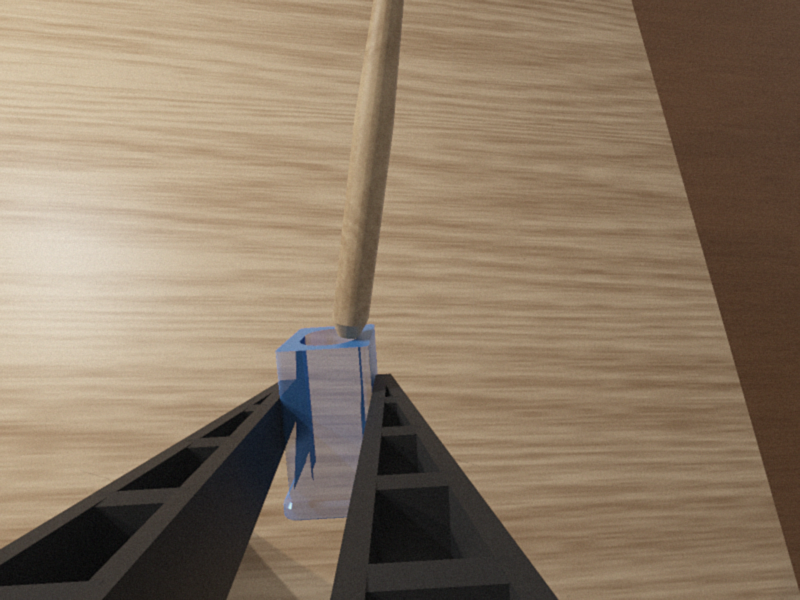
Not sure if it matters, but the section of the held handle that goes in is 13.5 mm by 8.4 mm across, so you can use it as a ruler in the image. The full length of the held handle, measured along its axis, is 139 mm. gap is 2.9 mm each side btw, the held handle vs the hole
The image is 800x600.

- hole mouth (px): (330, 336)
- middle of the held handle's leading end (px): (349, 333)
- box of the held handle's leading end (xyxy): [338, 328, 359, 339]
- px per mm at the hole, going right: 4.0
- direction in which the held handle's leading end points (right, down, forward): [-0.14, 0.97, 0.20]
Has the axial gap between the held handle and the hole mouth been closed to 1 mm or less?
yes
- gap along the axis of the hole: 1.0 mm
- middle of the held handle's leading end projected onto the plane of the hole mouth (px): (349, 337)
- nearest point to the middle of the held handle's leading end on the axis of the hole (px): (330, 332)
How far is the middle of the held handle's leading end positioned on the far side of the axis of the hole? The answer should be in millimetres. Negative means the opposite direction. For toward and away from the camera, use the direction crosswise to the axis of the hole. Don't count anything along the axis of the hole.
-3.6
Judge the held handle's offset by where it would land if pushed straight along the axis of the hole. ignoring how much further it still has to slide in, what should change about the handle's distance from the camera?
make it farther
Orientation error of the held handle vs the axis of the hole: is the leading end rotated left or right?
left
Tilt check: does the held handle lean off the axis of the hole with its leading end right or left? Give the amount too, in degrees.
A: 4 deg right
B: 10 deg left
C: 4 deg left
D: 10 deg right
B
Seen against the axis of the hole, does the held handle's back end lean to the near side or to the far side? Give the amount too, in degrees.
7 deg to the near side
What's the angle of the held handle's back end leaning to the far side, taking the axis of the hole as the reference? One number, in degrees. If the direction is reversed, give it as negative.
-7
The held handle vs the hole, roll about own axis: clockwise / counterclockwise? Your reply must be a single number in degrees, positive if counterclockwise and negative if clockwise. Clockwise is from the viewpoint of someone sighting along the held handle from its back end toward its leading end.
-2
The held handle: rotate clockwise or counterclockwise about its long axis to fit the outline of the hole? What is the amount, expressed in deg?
2 deg counterclockwise
